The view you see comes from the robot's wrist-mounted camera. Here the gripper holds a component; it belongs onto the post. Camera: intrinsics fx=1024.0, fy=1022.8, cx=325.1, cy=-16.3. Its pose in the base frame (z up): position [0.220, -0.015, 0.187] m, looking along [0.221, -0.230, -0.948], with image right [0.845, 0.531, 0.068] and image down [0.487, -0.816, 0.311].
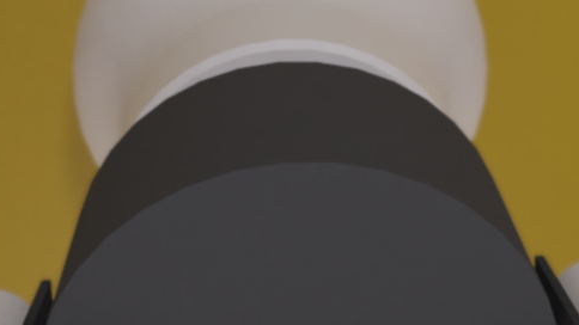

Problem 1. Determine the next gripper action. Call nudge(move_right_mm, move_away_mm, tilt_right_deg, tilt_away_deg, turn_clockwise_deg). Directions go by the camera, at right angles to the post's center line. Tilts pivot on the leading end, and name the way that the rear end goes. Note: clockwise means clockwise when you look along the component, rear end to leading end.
nudge(0.2, 0.0, 0, 0, 0)

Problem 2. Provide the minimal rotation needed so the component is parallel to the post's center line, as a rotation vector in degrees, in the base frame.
[0, 0, 0]

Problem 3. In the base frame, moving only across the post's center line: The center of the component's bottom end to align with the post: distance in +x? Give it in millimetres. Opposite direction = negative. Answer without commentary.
0.2

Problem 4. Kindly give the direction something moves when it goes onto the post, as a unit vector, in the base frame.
[0.00, 0.00, -1.00]

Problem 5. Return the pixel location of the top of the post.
(291, 209)

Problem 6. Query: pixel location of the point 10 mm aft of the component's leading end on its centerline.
(296, 310)

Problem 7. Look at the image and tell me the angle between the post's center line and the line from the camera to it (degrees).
30.6 deg

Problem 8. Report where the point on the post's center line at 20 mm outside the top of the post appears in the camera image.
(298, 302)

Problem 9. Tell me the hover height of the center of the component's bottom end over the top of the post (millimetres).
11.4 mm

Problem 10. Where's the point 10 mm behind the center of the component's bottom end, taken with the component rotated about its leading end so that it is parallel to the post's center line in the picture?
(296, 310)

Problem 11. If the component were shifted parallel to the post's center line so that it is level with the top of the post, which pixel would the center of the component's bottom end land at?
(290, 209)

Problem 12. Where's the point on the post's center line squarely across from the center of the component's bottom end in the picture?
(295, 258)

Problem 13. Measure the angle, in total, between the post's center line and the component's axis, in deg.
0.1 deg
